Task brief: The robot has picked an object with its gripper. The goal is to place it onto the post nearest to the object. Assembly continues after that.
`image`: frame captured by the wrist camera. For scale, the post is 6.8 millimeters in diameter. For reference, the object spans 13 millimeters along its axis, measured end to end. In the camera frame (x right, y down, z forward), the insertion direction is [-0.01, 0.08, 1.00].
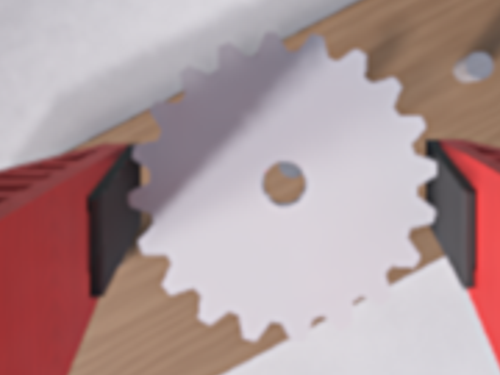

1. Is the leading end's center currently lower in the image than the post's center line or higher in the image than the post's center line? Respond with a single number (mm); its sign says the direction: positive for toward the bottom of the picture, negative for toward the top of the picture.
-1

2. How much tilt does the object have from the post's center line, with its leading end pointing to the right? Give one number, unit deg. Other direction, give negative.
-3

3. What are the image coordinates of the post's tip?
(292, 163)

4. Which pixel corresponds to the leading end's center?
(284, 182)

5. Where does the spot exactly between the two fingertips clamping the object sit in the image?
(284, 181)

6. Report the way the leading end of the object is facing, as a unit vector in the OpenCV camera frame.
[-0.06, 0.13, 0.99]

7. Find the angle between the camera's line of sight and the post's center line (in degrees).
4

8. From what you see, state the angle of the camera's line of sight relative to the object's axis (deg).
1

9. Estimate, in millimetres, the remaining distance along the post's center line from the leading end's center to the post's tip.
Can't tell exactly when looking along the axis: probably 65 to 90 mm. A side view would help.

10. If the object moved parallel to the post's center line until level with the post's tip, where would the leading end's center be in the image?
(297, 160)
